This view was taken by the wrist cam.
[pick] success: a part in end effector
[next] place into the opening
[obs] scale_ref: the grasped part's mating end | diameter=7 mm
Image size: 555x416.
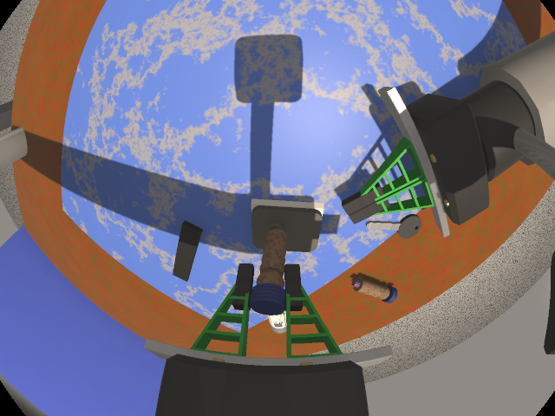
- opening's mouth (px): (275, 231)
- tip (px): (277, 231)
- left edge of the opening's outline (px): (270, 230)
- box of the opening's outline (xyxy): [270, 227, 280, 234]
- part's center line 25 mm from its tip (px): (274, 255)
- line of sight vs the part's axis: 42 deg
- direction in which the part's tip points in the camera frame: [0.07, -0.56, 0.83]
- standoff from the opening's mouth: 1.8 mm
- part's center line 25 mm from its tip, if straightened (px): (274, 256)
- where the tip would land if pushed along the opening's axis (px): (277, 229)
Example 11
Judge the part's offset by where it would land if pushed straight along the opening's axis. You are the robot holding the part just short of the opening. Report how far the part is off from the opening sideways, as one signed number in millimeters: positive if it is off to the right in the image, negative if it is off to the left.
+1.7 mm
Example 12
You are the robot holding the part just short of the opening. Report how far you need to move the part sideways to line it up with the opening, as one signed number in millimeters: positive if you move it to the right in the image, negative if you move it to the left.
-1.7 mm
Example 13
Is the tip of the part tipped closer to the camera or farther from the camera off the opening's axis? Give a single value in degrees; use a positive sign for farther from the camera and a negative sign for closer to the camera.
1
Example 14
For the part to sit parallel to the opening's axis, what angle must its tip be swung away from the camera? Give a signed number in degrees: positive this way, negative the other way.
-1
